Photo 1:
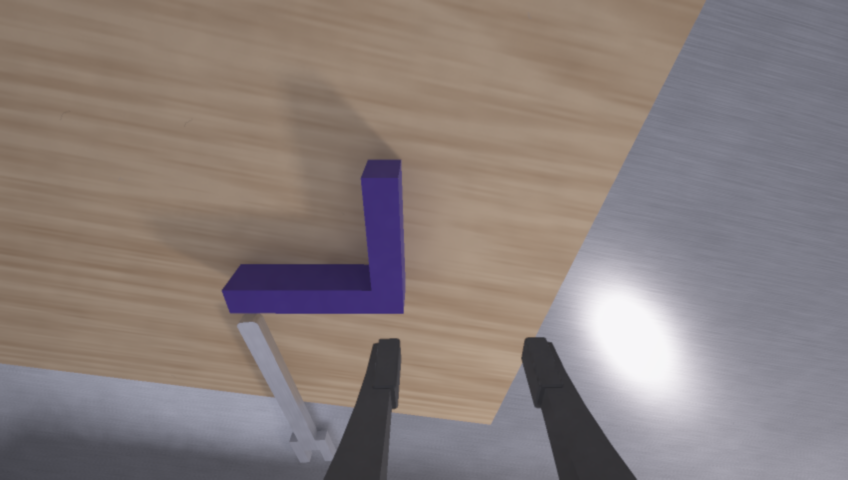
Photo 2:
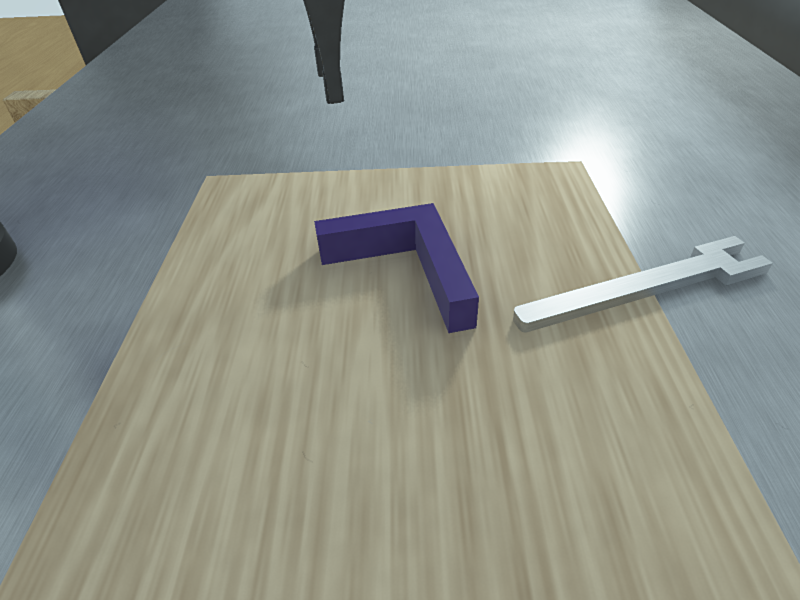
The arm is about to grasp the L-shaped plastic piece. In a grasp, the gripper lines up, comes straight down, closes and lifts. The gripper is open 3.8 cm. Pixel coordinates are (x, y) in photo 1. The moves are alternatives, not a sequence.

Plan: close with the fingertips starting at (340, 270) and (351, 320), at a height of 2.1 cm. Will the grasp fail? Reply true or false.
false

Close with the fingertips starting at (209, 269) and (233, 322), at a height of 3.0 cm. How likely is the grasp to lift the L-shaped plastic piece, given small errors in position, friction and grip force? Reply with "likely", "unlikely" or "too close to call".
unlikely

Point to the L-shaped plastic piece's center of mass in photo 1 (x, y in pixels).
(344, 265)

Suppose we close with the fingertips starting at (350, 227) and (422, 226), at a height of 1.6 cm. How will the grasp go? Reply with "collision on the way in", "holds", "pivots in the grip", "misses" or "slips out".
holds

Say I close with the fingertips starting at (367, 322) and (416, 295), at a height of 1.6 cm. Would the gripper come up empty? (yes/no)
yes

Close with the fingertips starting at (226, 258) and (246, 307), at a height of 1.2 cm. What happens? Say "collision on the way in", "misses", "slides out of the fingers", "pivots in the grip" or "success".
success
